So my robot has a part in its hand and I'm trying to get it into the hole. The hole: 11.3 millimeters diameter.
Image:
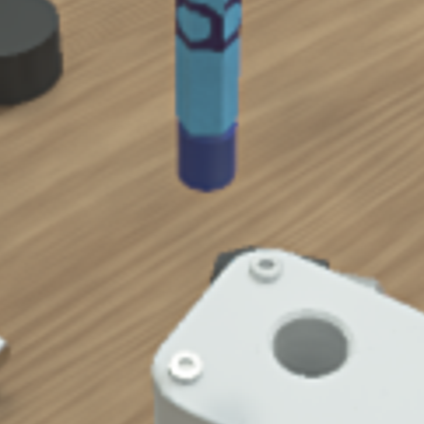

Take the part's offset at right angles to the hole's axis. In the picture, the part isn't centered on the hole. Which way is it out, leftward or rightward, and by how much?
Leftward, 15 mm
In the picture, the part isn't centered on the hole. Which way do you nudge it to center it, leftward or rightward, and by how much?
Rightward, 15 mm
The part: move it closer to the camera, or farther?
Closer
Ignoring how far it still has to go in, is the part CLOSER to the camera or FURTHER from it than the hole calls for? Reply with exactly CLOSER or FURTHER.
FURTHER
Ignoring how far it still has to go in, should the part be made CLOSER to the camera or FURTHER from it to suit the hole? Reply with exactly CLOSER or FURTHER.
CLOSER
